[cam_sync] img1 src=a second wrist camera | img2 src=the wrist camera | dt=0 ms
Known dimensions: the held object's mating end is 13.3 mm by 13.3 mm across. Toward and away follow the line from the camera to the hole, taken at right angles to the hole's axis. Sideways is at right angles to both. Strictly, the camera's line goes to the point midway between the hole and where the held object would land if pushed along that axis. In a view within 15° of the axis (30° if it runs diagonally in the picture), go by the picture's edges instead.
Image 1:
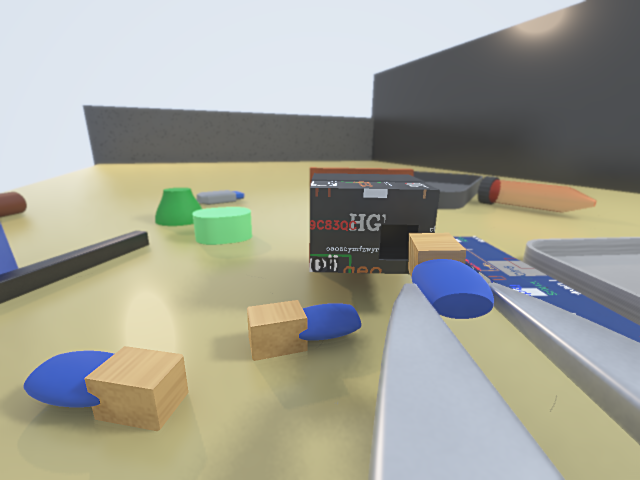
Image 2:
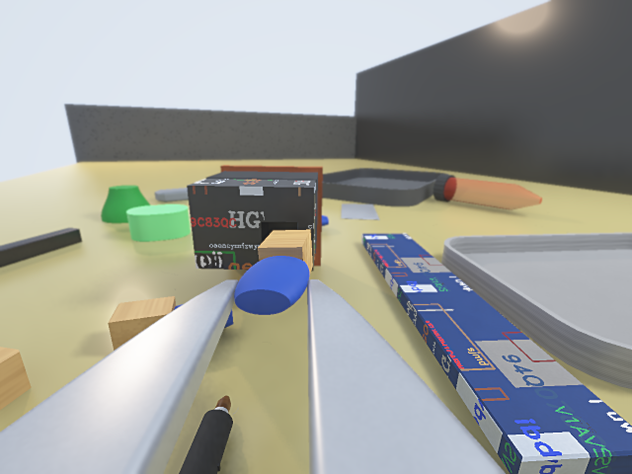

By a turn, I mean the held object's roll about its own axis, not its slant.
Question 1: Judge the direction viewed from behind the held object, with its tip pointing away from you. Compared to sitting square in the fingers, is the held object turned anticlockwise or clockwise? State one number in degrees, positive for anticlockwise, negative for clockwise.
4.1
